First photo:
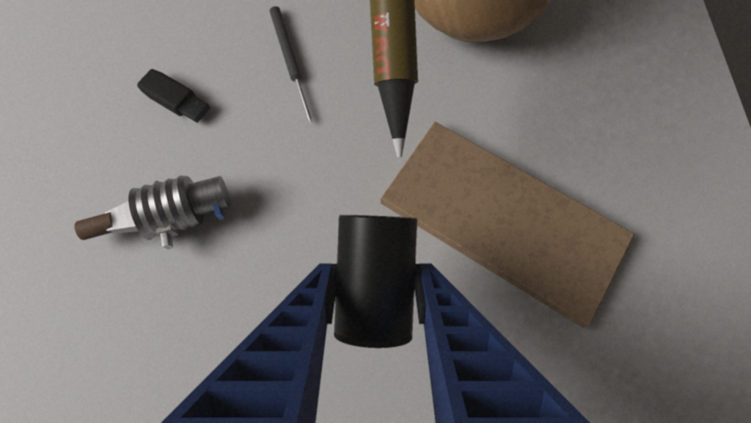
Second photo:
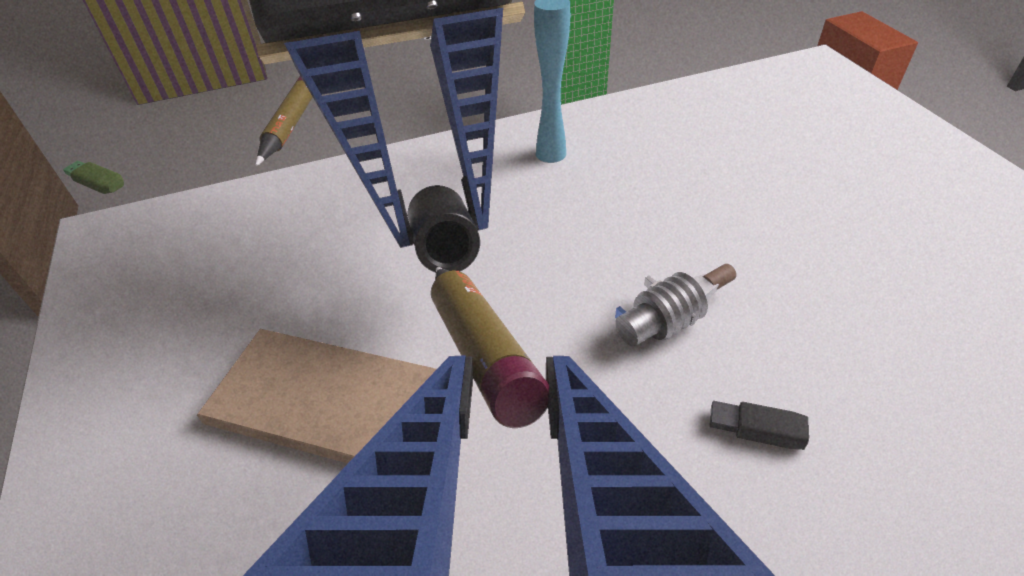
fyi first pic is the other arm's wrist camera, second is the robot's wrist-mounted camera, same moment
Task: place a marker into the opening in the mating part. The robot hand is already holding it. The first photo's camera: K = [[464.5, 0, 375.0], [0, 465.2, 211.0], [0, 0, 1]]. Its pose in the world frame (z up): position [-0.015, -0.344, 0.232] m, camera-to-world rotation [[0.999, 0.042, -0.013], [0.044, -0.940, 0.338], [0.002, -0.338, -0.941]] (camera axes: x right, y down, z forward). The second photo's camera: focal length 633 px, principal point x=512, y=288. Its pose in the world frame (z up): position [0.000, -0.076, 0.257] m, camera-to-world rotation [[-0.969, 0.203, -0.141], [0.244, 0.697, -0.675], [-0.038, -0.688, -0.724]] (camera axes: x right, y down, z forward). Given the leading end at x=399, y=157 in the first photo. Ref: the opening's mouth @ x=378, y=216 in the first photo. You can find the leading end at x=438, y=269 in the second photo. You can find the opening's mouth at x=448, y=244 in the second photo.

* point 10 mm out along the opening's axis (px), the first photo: x=379, y=189
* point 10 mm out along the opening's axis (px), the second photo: x=450, y=252
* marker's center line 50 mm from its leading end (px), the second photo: x=466, y=313
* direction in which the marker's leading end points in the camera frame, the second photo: [-0.30, -0.33, 0.89]
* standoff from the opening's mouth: 22.5 mm
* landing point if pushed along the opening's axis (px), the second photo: x=432, y=249
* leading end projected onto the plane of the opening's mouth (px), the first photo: x=397, y=217
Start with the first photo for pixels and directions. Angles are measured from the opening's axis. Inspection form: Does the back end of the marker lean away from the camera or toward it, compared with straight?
The back end leans 4.0° toward the camera.
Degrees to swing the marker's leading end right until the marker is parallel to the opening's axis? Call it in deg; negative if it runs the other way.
-5.3
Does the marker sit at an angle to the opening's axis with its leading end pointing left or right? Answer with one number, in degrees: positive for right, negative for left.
5.3
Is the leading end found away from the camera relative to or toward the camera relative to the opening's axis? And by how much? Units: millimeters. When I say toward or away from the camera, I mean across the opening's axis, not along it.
away, 0.9 mm
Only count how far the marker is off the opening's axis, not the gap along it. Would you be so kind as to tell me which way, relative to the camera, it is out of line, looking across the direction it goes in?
Away from the camera
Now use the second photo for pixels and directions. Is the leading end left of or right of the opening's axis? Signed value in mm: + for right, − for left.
-7.2
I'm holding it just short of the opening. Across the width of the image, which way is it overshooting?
To the left.
